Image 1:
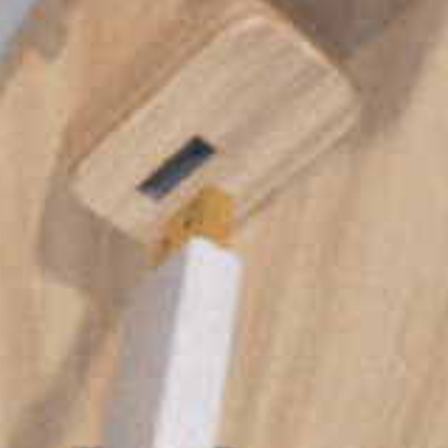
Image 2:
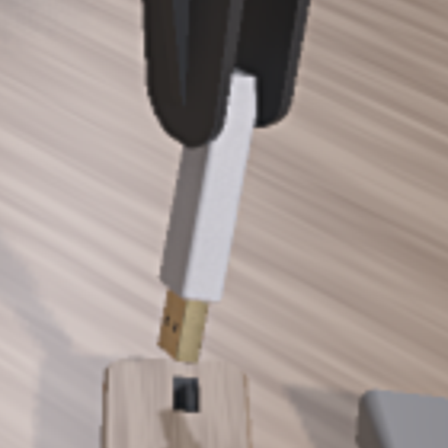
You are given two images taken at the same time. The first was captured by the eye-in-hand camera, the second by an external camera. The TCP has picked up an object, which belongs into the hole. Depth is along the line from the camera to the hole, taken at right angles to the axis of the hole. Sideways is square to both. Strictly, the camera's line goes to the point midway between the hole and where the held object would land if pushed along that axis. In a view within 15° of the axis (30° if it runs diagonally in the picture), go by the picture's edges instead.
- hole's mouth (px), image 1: (176, 169)
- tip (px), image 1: (196, 211)
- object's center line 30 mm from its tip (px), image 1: (165, 382)
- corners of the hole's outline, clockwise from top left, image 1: (134, 189), (196, 133), (219, 150), (157, 204)
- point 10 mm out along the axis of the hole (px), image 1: (191, 211)
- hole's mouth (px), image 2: (186, 394)
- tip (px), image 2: (177, 354)
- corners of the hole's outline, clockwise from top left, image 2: (172, 376), (198, 377), (200, 412), (173, 411)
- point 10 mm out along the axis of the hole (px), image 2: (188, 347)
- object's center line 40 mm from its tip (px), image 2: (216, 143)
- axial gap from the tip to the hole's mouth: 8.2 mm
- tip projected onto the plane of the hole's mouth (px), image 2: (175, 392)
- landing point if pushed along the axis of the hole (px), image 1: (183, 177)

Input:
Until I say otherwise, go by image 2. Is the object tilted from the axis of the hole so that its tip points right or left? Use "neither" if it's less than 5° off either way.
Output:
left

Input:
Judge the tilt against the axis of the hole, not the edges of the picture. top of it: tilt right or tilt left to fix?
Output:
left

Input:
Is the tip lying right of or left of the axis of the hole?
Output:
left

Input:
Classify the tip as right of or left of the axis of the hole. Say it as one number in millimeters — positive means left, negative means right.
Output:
2.0

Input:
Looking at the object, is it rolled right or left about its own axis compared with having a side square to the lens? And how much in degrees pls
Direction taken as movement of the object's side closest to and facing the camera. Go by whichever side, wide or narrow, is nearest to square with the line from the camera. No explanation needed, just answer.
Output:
right, 19°

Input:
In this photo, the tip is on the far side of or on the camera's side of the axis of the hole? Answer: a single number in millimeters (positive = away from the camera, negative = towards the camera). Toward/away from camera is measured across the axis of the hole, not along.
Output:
0.3

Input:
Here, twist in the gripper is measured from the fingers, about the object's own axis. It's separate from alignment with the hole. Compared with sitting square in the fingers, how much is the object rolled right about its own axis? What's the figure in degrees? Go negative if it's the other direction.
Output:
-20

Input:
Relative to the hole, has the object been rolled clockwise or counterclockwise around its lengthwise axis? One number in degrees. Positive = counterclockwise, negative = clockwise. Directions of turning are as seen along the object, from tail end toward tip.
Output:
14

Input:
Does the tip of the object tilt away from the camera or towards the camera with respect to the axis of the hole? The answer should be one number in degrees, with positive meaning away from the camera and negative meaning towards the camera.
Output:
-19

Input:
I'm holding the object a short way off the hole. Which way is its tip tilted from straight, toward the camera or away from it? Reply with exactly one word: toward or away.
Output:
toward
